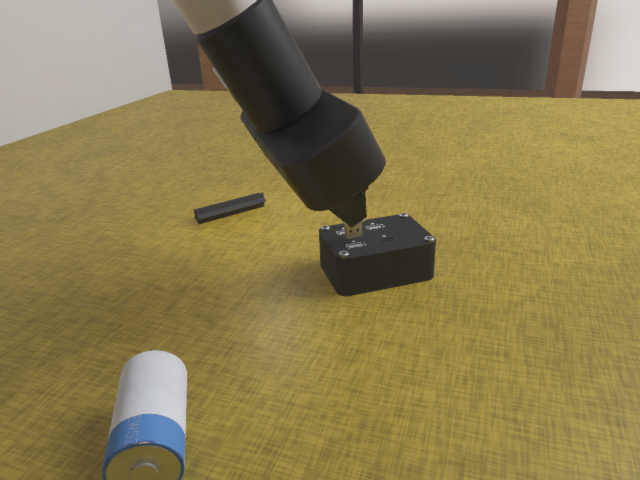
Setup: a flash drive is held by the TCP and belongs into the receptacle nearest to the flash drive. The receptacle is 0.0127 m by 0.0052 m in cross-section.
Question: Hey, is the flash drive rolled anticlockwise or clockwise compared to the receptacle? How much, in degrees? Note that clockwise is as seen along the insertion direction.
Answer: Unclear from this view: somewhere between 20 degrees clockwise and 9 degrees anticlockwise. A closer look or another angle would help.
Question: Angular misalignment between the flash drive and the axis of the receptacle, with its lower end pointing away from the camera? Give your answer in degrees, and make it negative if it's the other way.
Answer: -2
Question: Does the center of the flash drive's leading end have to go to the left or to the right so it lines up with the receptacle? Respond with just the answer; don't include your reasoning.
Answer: Right
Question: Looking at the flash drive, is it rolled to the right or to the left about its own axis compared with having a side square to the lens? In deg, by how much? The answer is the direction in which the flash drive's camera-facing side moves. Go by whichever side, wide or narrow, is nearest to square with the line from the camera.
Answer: Can't tell exactly from this view: probably between 6 degrees right and 34 degrees right. I'd look again from closer, or from another side.
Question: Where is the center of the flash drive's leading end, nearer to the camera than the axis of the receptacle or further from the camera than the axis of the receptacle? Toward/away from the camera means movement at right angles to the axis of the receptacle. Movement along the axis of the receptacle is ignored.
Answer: Further
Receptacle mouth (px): (356, 245)
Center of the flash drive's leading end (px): (353, 236)
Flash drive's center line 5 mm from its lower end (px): (353, 230)
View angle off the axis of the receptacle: 63 degrees
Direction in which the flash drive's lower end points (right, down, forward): [0.06, 0.91, 0.41]
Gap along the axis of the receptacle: 4.1 mm
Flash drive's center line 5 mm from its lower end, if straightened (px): (353, 230)
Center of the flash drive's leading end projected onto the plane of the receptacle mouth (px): (353, 241)
